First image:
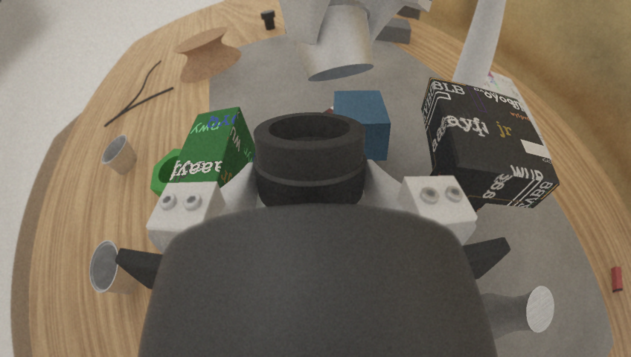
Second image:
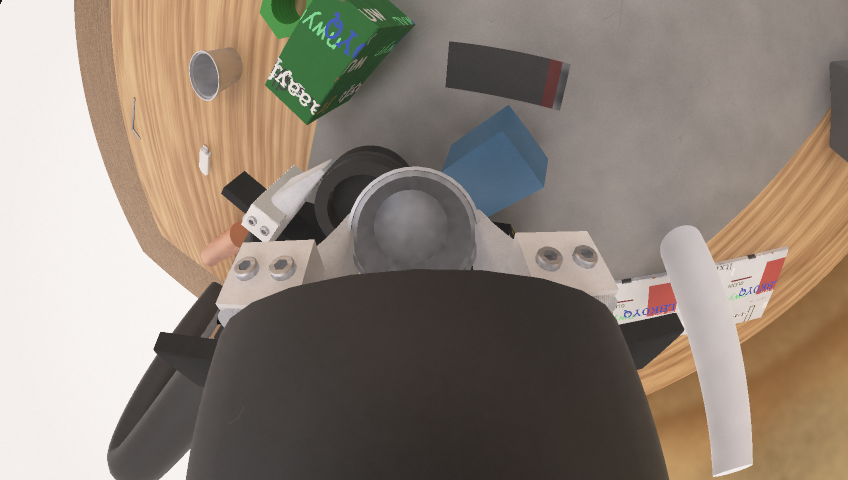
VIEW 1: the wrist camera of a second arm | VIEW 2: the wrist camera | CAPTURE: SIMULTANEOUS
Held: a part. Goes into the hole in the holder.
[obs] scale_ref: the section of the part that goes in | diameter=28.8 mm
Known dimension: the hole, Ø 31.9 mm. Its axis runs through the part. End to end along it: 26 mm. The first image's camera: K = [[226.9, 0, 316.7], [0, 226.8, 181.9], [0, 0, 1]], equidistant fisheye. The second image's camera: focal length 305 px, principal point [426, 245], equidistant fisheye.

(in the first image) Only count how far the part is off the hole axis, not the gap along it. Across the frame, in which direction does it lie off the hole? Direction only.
right

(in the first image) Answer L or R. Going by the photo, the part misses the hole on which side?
R

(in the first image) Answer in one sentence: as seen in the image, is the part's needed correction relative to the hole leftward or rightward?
Its needed correction is leftward.

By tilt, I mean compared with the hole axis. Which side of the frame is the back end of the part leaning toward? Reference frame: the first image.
Left

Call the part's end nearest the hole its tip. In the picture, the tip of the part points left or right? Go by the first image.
right

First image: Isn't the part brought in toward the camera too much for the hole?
No

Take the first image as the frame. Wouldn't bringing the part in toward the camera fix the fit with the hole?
Yes

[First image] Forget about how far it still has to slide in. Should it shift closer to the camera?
Yes

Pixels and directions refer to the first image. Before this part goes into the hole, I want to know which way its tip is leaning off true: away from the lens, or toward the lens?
Toward the lens

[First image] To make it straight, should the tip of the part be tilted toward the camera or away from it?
The tip should be tilted 16° away from the camera.

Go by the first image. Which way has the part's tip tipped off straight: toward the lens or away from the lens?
Toward the lens, by 16°.
